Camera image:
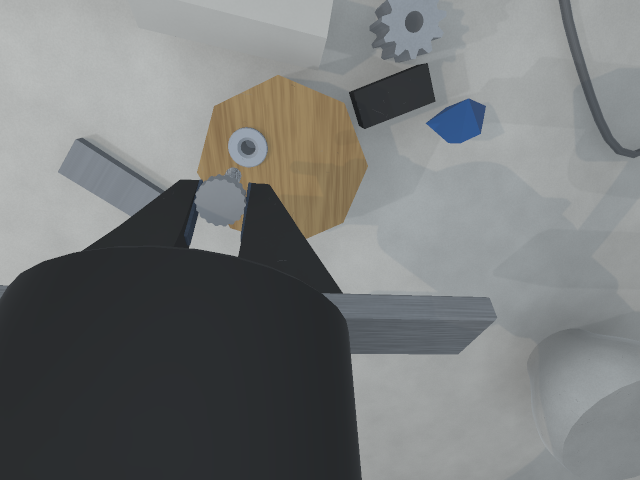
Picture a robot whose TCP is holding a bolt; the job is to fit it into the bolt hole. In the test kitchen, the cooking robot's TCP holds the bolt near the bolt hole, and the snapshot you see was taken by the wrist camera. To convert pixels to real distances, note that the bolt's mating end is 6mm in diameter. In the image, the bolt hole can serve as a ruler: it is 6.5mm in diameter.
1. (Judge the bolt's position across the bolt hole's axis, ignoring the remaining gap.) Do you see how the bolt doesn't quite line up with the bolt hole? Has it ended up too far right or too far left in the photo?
It's ended up too far left.
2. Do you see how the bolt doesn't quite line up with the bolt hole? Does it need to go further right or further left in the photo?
It needs to go further right.
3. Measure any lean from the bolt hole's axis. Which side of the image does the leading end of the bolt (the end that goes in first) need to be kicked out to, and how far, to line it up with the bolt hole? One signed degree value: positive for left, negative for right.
-2.0°
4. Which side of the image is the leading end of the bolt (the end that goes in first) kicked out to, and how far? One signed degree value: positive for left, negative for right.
2.0°
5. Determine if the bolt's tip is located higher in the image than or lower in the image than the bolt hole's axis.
lower
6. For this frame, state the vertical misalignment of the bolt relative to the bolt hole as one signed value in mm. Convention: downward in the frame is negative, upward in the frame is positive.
-5.9 mm
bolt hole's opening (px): (247, 148)
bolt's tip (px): (233, 174)
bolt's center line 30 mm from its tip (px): (223, 197)
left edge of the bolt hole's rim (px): (240, 148)
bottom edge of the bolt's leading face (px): (234, 182)
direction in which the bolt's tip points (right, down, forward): [-0.12, -0.40, 0.91]
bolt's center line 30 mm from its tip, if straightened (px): (219, 197)
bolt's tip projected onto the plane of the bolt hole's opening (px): (241, 161)
